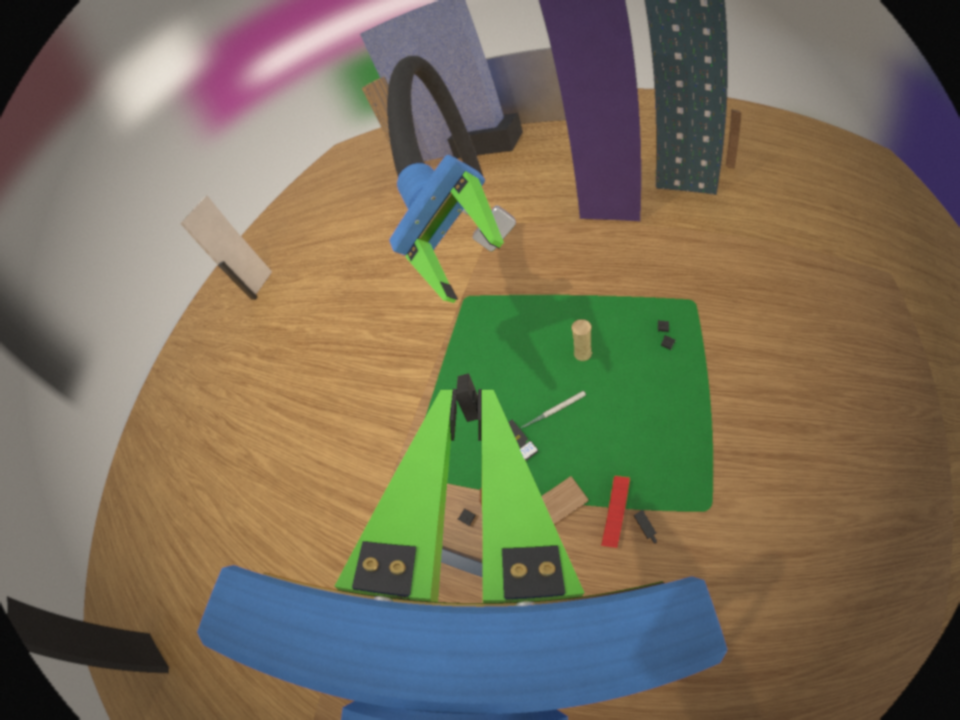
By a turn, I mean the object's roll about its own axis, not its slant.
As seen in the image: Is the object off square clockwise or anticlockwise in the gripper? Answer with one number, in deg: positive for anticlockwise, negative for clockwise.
18
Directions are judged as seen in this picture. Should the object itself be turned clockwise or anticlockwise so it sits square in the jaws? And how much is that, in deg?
18° clockwise
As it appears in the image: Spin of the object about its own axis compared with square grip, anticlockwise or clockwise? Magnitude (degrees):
18° anticlockwise
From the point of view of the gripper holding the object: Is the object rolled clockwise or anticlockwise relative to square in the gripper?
anticlockwise
